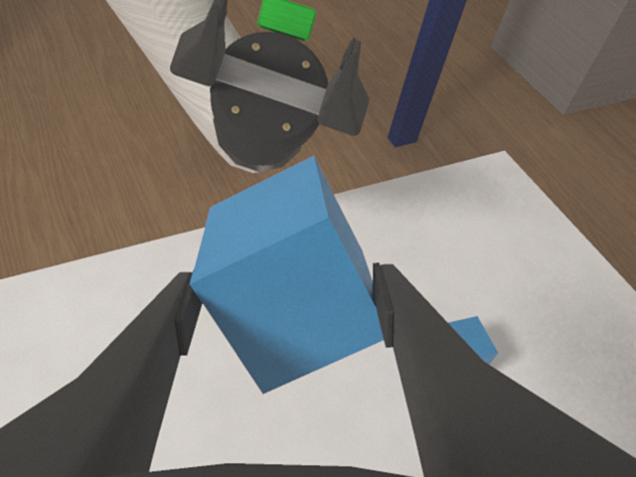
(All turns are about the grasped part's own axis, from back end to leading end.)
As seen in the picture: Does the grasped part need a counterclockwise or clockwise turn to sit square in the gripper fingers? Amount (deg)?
Clockwise, 25 degrees

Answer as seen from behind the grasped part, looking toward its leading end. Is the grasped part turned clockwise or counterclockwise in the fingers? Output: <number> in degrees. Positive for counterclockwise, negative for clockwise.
25

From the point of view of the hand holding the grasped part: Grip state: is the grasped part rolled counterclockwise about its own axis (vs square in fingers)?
Yes

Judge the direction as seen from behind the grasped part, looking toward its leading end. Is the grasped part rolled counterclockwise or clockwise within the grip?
Counterclockwise
